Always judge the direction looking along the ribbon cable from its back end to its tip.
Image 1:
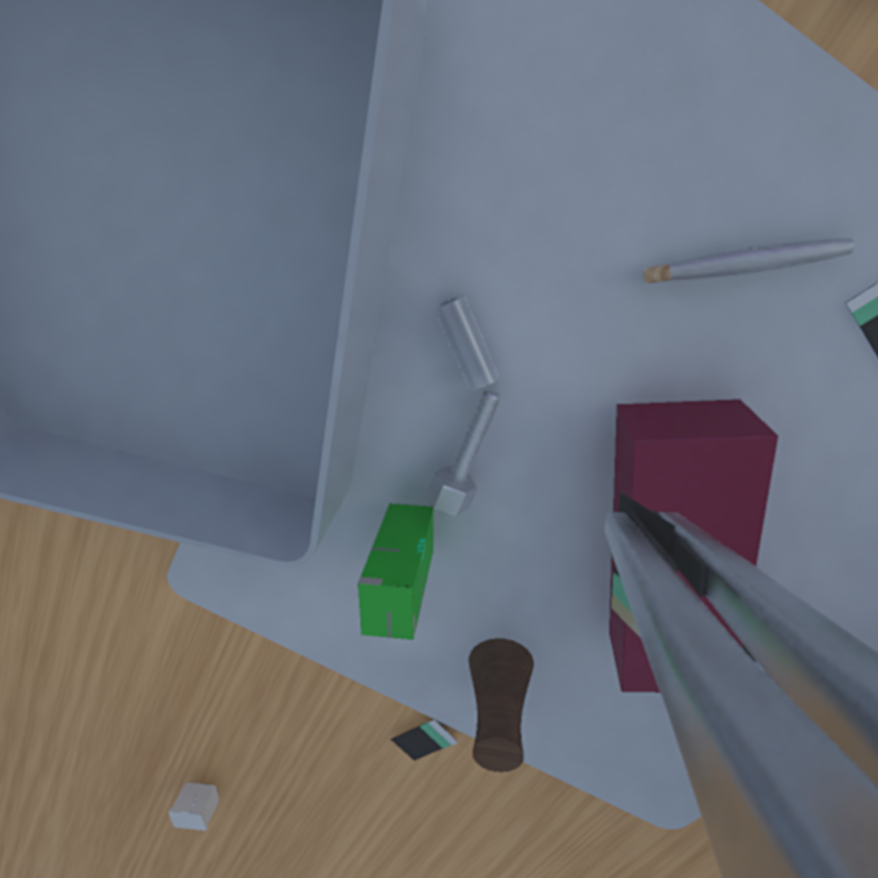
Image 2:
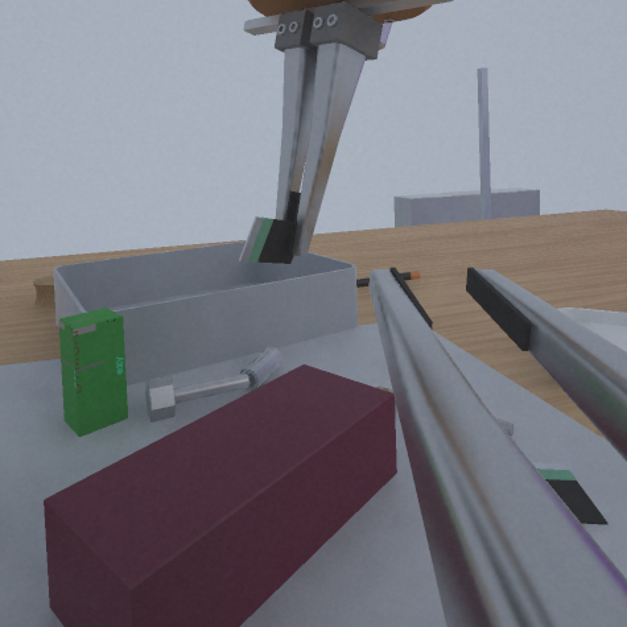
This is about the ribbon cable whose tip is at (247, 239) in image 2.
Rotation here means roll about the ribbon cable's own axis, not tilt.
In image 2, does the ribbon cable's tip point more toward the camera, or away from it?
toward

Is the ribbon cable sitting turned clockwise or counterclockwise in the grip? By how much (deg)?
counterclockwise, 16°
